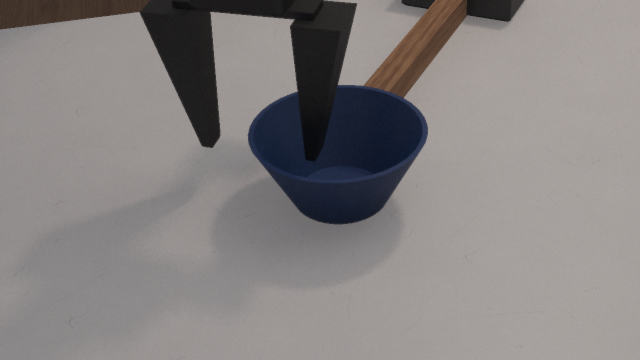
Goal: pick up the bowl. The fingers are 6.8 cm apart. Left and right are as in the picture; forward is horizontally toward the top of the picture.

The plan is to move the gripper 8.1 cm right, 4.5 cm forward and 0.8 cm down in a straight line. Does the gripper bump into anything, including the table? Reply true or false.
true
